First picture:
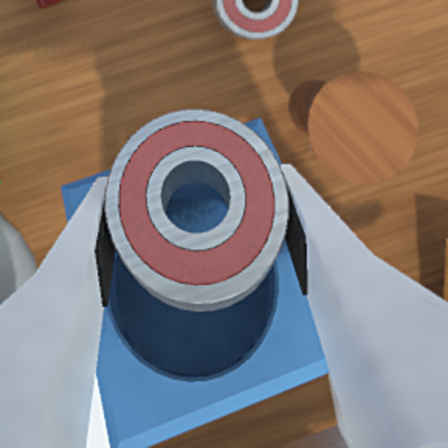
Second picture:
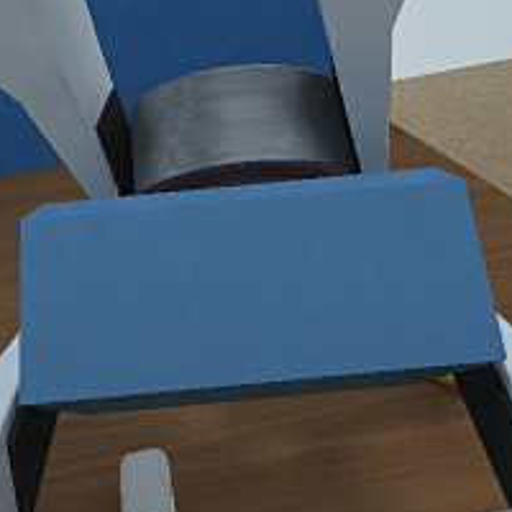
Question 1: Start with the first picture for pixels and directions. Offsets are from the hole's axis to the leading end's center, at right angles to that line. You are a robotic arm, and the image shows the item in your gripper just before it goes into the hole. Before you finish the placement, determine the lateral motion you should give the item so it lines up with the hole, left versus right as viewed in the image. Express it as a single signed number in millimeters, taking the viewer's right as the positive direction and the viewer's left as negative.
-2 mm
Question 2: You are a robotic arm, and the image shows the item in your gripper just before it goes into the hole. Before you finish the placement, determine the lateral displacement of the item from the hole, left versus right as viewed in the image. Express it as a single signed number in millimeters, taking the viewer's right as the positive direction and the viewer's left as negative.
+2 mm
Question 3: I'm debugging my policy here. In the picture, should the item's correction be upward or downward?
Downward
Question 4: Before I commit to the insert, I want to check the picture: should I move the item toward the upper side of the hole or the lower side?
Move it toward the lower side in the picture.
